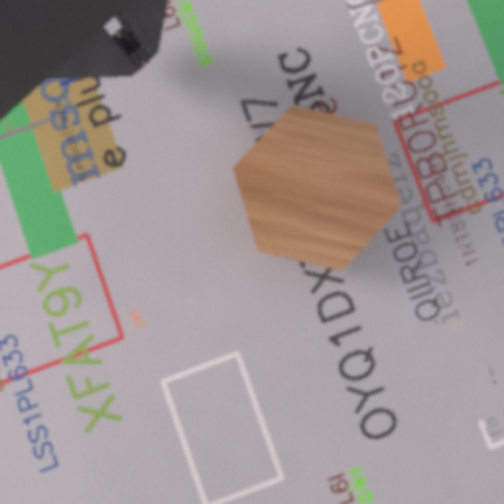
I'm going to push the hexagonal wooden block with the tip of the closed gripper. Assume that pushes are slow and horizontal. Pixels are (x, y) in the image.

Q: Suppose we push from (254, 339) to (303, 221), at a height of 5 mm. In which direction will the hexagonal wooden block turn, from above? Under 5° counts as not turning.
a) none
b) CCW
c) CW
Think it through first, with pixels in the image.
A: In the image, it goes mostly up.
The center of mass is at (317, 188).
The push's line passes through the center of mass.
Pushing up, through the center of mass, slides it with almost no turn.
Answer: a
